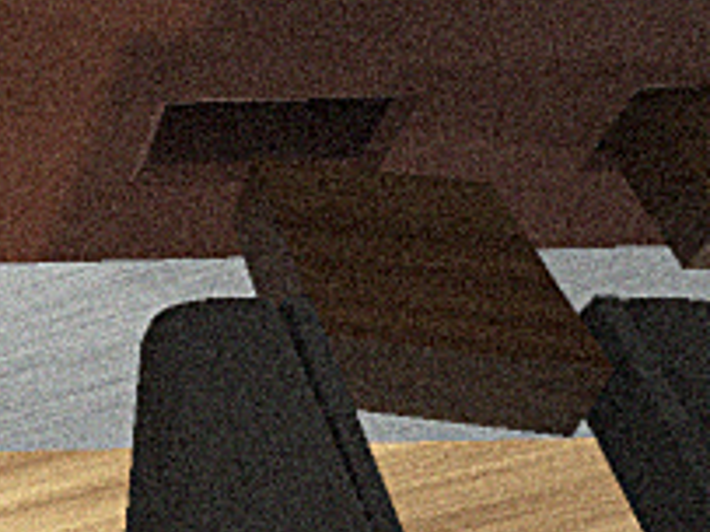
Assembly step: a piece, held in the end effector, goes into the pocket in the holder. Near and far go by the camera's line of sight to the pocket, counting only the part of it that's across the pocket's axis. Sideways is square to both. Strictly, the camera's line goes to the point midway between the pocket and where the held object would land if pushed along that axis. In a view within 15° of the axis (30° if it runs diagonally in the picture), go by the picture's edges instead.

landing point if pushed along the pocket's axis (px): (318, 116)
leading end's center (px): (357, 201)
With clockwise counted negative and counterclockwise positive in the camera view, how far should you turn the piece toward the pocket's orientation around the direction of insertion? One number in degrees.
+2°
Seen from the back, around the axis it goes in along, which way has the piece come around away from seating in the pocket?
Clockwise
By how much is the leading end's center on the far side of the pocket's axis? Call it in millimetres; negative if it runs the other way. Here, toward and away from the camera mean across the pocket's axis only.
-0.3
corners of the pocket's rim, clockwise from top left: (169, 113), (399, 106), (365, 168), (146, 174)
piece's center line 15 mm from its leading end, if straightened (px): (438, 376)
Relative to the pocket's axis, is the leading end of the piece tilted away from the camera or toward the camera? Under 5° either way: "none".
away
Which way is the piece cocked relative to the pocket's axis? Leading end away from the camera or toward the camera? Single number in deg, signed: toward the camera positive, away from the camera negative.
-18
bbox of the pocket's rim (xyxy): [146, 106, 399, 174]
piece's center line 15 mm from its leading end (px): (418, 327)
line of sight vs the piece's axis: 33°
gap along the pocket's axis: 8.5 mm
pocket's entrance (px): (269, 141)
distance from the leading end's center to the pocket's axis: 3.4 mm
